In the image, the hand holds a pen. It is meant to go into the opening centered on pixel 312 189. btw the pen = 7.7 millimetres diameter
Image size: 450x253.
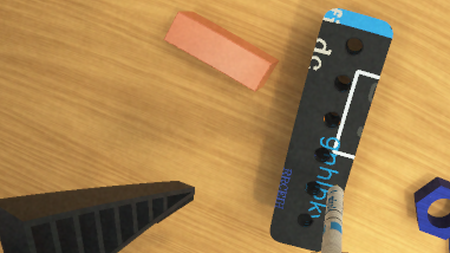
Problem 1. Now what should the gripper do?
Tilt the pen's tail end 2° to the left, pivoting on its leading end. Move the pen 11 mm to the left and 8 mm further from the camera. Then slide it straight in.

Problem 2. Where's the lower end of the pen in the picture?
[336, 185]

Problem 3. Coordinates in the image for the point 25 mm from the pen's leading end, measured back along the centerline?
[334, 204]

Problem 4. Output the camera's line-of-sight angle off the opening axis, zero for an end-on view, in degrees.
22

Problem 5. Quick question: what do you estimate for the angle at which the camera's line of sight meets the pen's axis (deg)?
21

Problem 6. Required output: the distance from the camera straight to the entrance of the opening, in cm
24.4 cm

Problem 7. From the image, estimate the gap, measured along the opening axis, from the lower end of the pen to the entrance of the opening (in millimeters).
8

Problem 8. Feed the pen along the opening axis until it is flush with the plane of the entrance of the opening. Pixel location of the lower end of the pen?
[337, 179]
